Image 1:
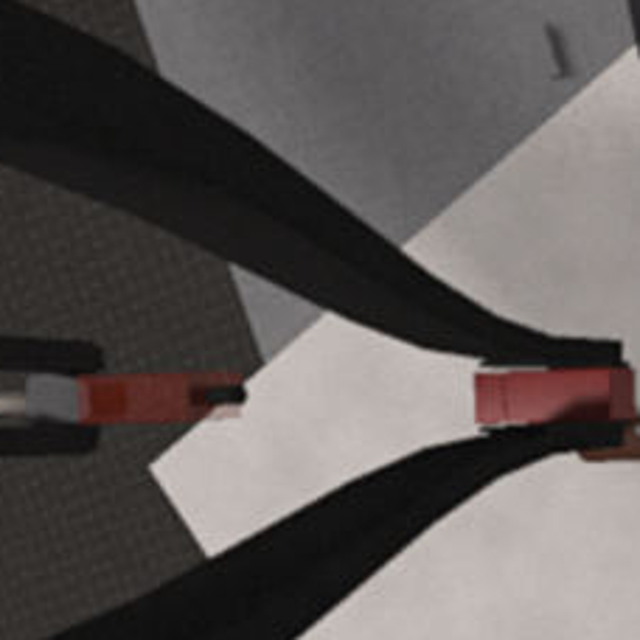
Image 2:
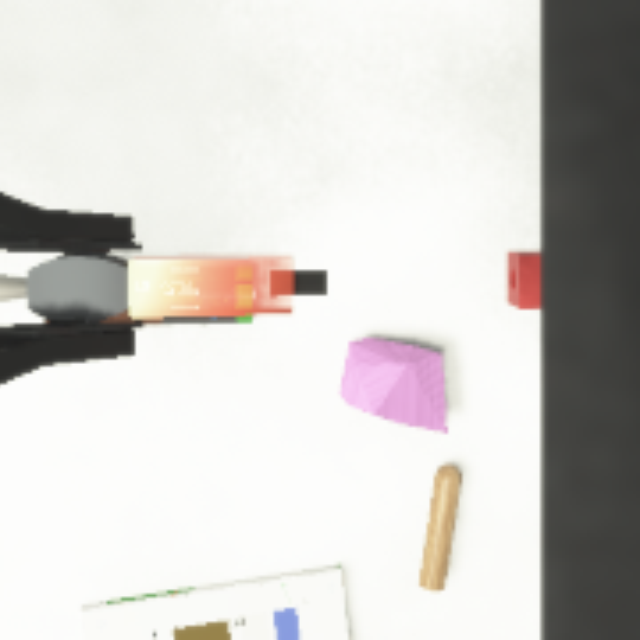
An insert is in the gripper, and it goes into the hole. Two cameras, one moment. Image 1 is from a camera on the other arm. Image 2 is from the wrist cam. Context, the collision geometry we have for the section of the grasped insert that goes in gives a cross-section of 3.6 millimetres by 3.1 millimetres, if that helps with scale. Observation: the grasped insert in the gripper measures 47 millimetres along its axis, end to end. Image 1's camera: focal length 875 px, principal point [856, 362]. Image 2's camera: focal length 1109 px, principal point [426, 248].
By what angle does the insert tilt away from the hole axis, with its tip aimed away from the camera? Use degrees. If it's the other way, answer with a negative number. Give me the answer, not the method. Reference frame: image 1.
0

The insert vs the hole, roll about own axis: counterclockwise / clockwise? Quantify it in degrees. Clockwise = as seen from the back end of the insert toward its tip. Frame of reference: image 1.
Can't tell exactly from this view: probably between 10° clockwise and 38° counterclockwise. I'd look again from closer, or from another side.

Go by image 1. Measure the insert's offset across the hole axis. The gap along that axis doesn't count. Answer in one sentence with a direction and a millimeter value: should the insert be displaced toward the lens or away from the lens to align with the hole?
It should be displaced 19 mm away from the lens.

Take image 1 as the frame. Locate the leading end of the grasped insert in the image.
[239, 394]

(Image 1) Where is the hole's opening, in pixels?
[490, 397]

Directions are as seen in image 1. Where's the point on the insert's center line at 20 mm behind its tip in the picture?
[133, 398]

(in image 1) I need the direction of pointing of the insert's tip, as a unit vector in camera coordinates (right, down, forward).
[0.98, -0.04, -0.22]

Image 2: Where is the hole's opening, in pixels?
[512, 279]

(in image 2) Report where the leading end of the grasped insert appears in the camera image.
[327, 282]

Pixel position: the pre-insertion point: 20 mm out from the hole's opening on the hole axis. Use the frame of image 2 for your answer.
[382, 281]

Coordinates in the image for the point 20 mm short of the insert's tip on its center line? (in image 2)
[171, 285]

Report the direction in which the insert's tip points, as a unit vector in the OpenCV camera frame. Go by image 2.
[0.99, -0.01, 0.13]

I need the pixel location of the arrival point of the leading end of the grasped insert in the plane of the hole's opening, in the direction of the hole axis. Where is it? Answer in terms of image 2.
[543, 278]

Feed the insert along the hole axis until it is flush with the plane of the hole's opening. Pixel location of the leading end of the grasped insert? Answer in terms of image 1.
[406, 389]
